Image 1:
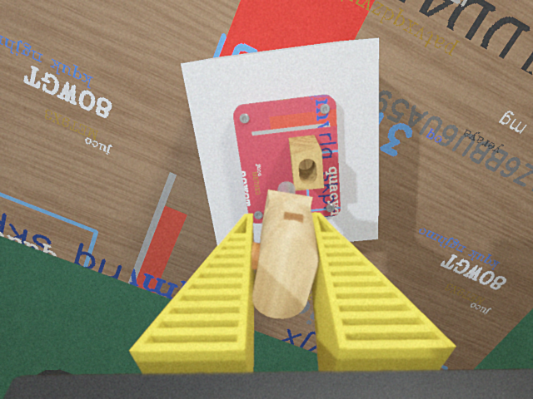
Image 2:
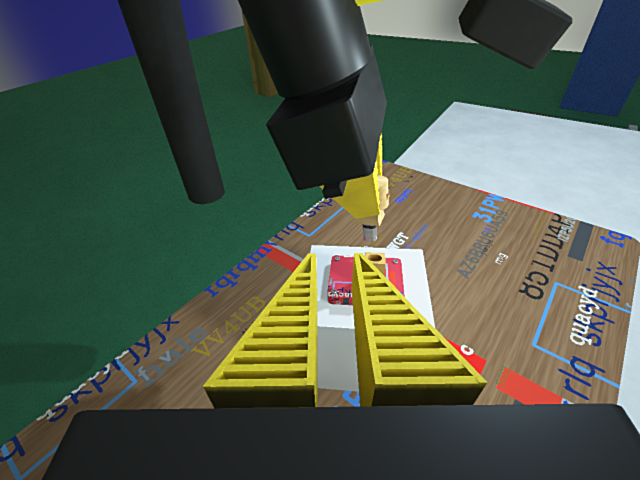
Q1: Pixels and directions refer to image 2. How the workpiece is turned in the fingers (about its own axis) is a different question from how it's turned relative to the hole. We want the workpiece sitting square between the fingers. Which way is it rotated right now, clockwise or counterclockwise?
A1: Right now it's rotated clockwise, by 9.8°.
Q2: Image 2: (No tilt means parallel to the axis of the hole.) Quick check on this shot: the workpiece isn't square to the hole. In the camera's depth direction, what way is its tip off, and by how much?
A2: Toward the camera, 2.5°
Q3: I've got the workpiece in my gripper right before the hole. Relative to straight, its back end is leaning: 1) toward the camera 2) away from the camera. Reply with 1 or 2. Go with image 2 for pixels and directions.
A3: 2
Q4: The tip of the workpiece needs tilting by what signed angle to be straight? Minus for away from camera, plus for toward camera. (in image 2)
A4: -2.5°
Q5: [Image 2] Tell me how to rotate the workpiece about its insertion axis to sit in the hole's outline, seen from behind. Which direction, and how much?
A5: Counterclockwise, 15.9 degrees
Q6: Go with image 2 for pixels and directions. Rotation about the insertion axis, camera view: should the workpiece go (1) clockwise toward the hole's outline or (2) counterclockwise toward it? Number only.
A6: 2
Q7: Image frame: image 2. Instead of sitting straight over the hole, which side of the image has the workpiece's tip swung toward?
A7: Right
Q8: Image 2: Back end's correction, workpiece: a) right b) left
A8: a
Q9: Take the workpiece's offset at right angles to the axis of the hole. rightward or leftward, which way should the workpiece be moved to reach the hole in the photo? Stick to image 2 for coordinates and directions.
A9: rightward
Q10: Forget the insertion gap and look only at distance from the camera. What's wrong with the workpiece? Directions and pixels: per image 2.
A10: Too far from the camera.
